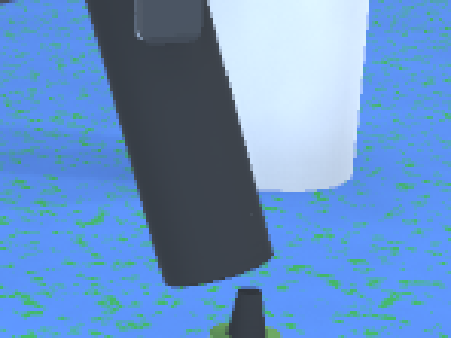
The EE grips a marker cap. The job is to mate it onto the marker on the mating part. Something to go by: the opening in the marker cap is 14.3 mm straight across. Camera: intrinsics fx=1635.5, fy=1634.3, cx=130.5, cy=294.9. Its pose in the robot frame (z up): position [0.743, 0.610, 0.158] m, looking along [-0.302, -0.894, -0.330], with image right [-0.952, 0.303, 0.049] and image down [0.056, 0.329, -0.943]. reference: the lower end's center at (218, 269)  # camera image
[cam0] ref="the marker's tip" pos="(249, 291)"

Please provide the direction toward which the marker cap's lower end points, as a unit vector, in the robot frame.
[-0.26, 0.21, -0.94]

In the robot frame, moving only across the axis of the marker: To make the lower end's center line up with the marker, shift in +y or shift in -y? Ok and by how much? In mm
2.5 mm +y

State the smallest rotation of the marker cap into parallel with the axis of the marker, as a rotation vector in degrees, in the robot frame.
[-12, -15, 0]

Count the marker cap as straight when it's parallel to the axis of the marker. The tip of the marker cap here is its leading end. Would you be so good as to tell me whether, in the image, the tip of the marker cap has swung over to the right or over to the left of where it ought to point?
It has swung 19° over to the right.

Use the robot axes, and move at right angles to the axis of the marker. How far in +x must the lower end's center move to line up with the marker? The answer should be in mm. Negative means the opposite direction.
-4.5

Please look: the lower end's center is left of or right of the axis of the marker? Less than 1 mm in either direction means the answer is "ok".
left

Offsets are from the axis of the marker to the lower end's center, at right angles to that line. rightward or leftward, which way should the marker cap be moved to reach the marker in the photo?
rightward

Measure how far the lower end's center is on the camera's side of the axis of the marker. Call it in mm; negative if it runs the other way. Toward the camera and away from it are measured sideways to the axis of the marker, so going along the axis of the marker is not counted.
-0.6

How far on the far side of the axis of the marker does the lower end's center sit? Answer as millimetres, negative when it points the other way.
0.6

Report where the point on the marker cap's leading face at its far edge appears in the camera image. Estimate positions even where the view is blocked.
(221, 257)

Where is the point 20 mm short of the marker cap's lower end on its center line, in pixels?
(186, 148)

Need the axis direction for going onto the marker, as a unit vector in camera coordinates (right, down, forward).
[-0.05, 0.94, 0.33]

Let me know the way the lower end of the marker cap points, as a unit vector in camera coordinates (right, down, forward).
[0.26, 0.94, 0.20]

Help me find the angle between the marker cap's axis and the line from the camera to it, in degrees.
78

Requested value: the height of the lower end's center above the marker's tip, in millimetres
3.1

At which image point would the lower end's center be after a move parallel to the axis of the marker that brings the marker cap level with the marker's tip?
(217, 287)
